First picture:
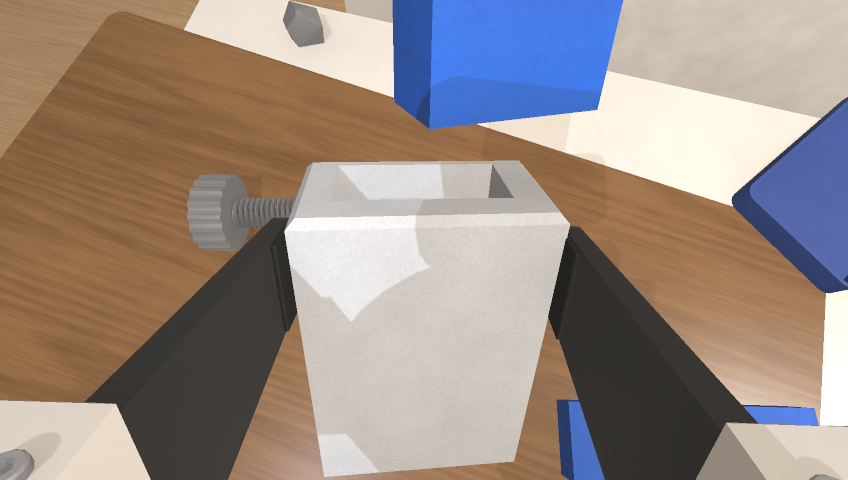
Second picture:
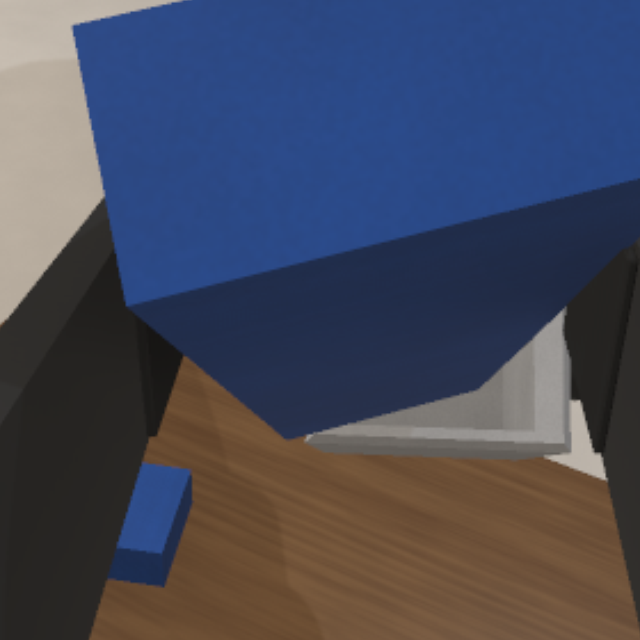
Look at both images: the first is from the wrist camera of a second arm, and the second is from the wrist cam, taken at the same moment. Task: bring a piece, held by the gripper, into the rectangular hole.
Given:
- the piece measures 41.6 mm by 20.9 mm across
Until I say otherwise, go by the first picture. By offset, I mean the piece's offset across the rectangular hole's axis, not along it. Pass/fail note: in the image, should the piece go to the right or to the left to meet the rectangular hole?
To the left

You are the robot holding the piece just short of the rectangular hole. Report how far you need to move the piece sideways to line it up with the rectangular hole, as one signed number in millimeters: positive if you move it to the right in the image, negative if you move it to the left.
-16.6 mm

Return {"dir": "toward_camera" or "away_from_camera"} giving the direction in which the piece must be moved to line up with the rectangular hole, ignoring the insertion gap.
{"dir": "toward_camera"}
